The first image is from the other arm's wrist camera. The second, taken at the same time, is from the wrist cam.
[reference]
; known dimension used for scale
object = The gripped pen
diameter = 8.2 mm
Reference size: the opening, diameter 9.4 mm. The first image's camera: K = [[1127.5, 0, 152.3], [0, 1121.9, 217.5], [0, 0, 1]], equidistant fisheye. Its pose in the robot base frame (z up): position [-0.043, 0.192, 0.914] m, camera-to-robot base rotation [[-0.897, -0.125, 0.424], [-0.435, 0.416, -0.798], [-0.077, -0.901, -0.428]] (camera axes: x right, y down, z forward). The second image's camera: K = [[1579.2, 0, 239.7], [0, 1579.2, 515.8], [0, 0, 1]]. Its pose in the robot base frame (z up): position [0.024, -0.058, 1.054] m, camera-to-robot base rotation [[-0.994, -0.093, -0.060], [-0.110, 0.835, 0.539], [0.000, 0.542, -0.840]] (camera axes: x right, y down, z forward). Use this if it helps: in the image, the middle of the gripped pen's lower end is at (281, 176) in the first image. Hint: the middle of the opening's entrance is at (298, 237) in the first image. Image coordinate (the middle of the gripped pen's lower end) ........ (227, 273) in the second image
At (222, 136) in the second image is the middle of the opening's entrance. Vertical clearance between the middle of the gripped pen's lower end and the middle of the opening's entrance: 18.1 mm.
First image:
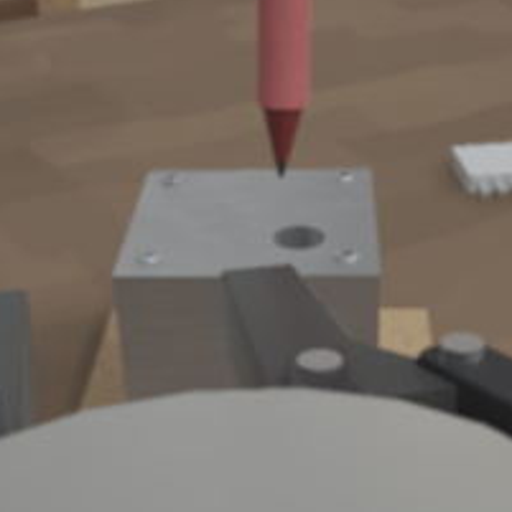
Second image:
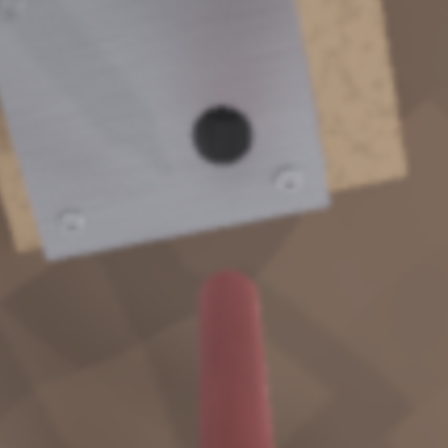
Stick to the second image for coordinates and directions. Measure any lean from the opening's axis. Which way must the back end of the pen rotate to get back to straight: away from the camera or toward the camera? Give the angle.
Away from the camera, 7.3°
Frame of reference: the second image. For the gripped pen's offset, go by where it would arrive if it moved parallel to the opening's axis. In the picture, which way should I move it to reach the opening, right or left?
left
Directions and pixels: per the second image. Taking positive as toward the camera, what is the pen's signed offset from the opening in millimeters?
-14.3 mm
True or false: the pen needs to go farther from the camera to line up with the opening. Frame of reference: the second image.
False
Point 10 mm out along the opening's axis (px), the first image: (297, 186)
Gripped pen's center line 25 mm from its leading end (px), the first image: (283, 22)
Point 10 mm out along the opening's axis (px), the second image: (221, 159)
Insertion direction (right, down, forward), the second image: [0.00, -0.54, 0.84]
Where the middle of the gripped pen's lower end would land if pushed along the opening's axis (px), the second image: (227, 225)
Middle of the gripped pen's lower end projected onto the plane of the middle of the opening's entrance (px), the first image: (284, 275)
